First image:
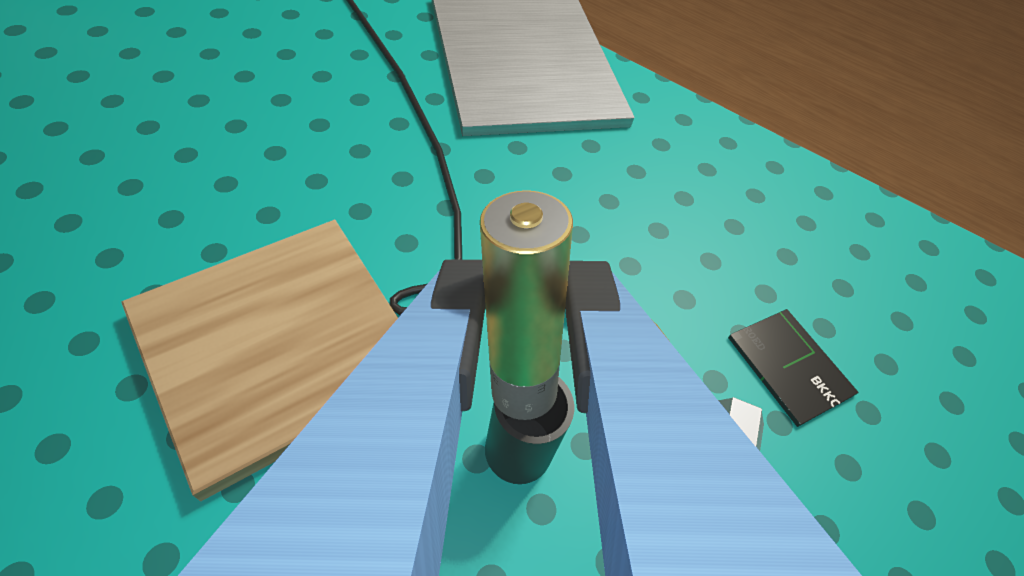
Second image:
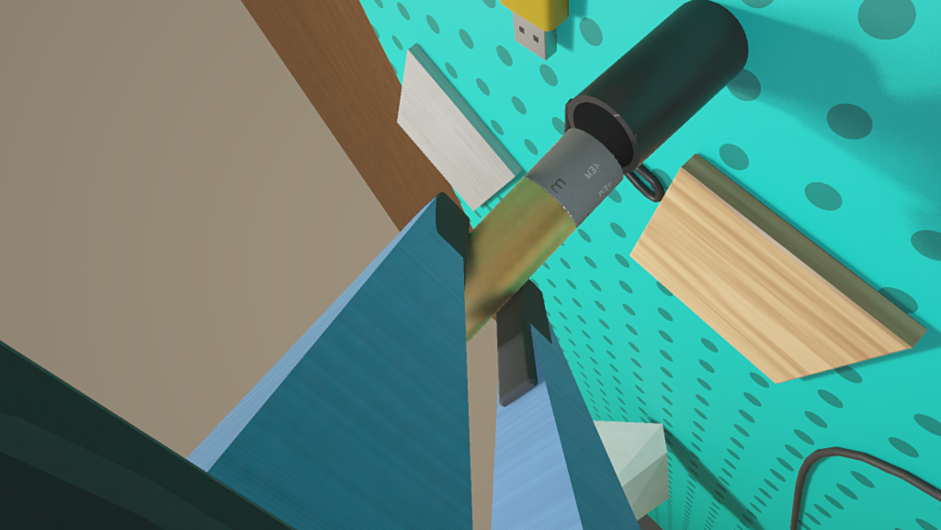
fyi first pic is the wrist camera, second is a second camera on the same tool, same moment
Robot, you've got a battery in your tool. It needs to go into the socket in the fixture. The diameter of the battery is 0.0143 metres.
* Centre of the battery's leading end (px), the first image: (524, 391)
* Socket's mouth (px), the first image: (534, 403)
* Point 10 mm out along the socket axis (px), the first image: (541, 384)
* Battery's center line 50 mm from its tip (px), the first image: (526, 218)
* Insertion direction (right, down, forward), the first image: [-0.11, 0.56, 0.82]
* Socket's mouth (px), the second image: (602, 135)
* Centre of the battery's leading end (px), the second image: (596, 154)
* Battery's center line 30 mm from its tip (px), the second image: (489, 266)
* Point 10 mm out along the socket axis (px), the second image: (565, 168)
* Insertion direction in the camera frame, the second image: [0.73, -0.66, 0.18]
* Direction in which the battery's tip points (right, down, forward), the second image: [0.69, -0.72, 0.03]
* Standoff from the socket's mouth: 2.1 mm
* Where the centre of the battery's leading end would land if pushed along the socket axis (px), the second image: (603, 147)
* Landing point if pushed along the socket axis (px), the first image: (523, 395)
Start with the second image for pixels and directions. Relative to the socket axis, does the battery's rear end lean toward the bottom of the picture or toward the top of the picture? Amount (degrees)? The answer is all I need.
Down, 4°
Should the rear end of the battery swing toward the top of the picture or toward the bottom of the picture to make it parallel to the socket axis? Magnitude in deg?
Up, 4°
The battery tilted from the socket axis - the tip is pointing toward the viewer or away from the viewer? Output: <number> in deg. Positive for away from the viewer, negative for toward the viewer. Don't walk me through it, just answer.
-8
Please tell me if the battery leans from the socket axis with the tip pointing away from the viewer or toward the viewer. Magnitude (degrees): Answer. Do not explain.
Toward, 8°
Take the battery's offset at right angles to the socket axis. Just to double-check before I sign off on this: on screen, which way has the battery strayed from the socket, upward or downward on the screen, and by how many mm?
Downward, 1.9 mm
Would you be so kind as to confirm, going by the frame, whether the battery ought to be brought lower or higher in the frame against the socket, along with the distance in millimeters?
Higher, 1.9 mm
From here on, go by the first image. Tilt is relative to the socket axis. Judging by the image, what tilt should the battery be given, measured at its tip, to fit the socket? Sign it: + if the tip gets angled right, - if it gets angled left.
-8°
